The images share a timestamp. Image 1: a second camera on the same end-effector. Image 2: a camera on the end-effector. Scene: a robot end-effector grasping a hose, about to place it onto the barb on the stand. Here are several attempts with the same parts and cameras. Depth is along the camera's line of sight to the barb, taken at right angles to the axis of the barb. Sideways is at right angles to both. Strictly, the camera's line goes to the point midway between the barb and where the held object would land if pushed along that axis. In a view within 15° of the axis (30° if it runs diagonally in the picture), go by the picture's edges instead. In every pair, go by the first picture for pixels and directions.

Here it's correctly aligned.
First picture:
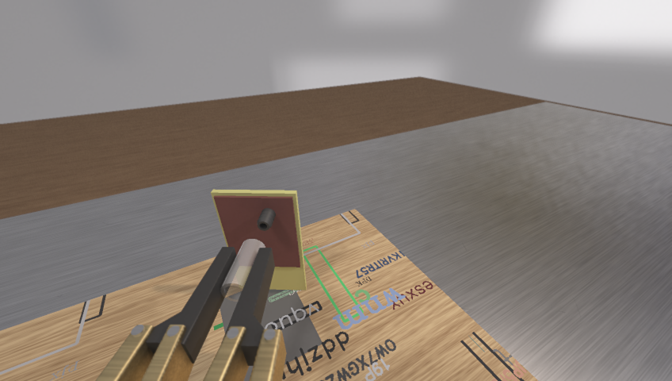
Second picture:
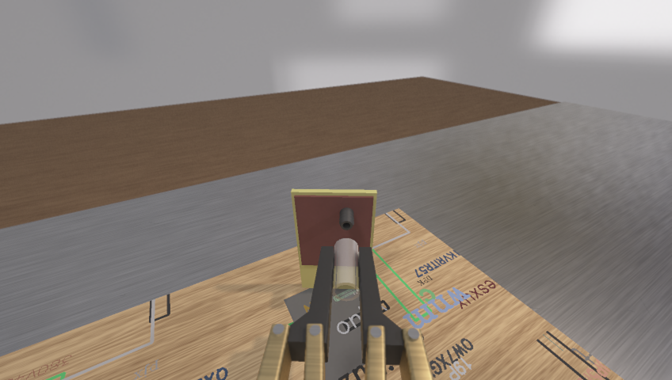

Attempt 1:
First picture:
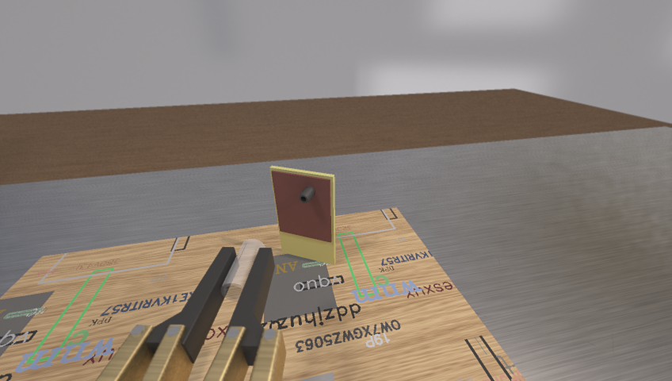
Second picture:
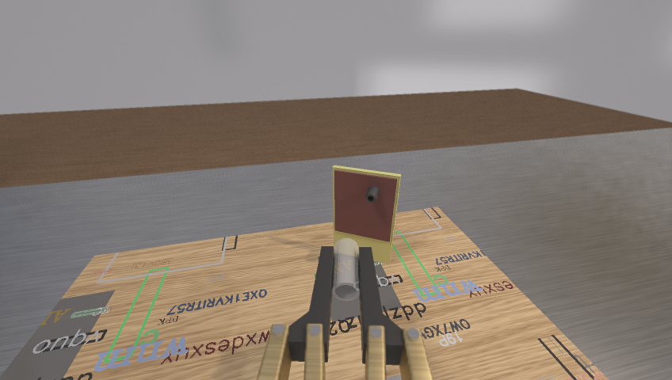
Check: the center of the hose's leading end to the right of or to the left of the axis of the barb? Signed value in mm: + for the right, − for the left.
-4

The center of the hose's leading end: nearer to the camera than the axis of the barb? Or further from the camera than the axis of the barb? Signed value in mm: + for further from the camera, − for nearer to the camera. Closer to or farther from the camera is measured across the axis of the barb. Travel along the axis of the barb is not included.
-5

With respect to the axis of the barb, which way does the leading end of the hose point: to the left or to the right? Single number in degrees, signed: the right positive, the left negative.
-14

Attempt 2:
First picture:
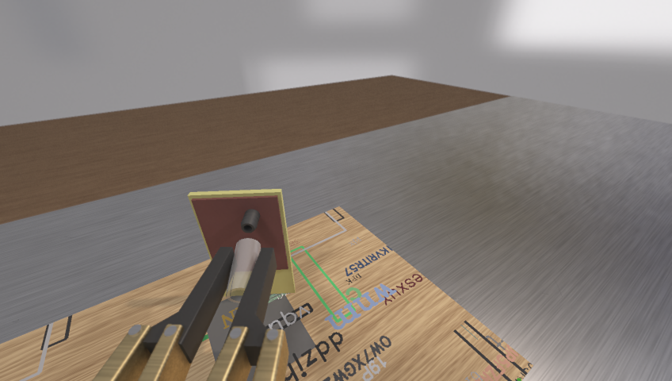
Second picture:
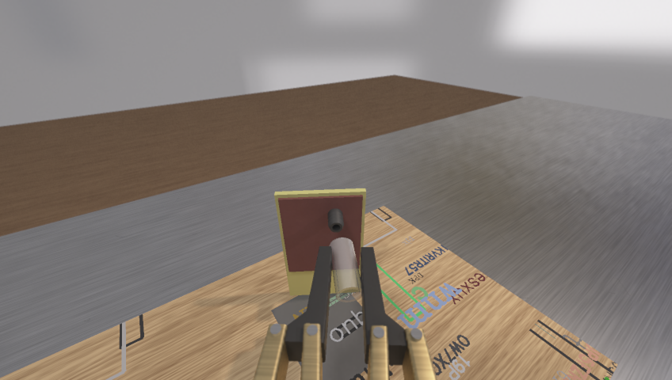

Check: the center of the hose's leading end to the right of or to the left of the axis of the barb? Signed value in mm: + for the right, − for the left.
4

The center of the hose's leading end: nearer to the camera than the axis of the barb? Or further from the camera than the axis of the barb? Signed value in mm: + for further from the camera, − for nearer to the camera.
3

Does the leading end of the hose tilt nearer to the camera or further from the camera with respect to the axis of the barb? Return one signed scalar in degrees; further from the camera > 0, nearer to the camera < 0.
-5

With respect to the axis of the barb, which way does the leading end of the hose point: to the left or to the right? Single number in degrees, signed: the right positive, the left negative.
-7

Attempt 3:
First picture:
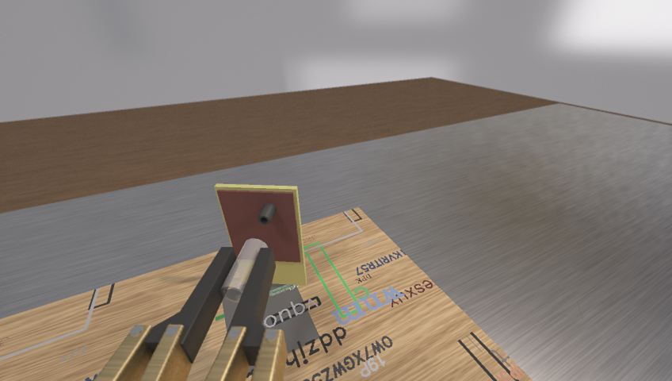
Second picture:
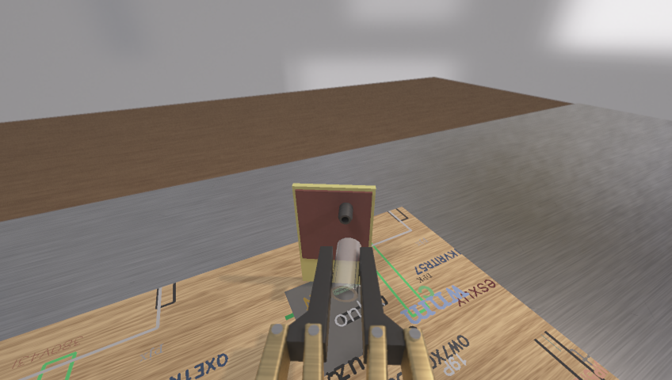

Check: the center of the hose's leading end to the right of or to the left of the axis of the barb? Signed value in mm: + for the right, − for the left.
3

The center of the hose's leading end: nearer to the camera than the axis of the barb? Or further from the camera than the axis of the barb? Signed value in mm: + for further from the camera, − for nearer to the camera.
-2

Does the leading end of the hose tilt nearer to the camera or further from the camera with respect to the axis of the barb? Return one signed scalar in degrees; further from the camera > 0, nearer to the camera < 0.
-6

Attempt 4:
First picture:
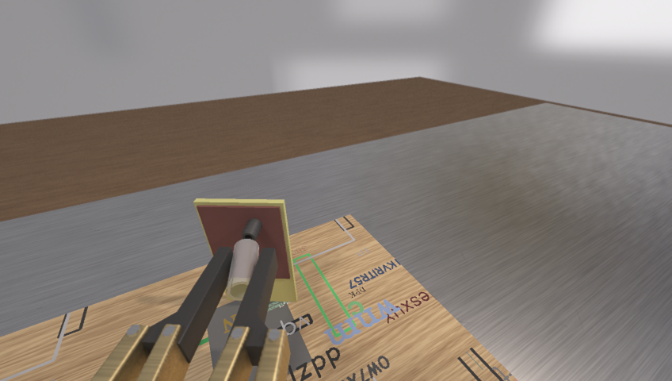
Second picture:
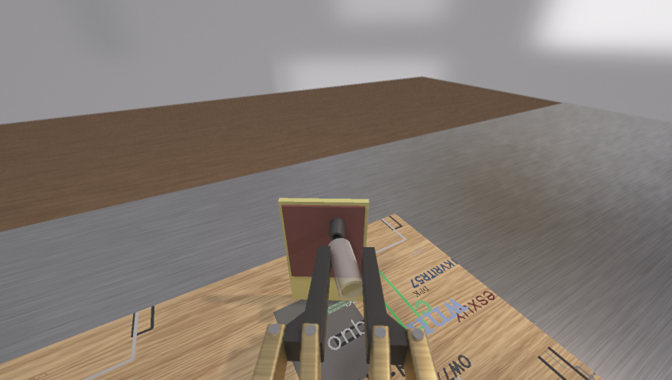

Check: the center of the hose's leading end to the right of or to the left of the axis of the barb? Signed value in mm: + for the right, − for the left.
2

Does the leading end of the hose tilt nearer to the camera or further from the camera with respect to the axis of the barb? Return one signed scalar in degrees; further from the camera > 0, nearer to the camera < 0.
7

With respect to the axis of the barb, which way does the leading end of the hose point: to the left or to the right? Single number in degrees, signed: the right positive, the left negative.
-12

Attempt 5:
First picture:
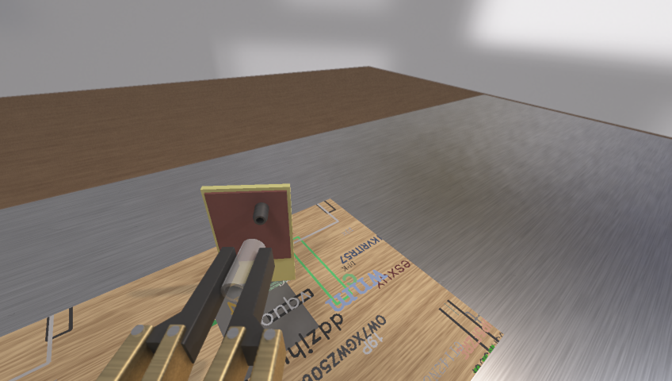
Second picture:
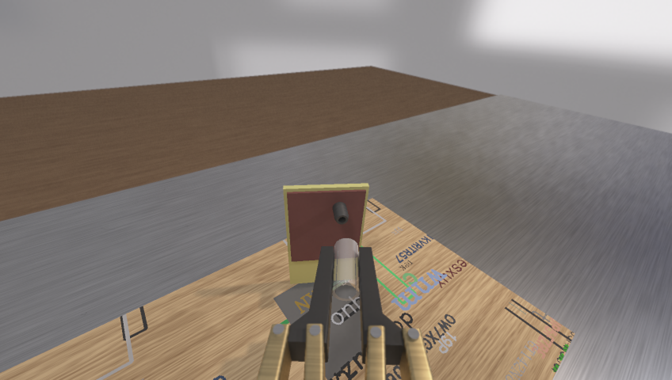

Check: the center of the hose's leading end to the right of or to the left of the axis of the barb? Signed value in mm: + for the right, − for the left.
-1

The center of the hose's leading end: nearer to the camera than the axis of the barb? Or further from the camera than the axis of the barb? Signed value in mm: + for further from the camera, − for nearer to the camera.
1

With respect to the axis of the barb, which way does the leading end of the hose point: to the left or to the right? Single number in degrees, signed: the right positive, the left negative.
10
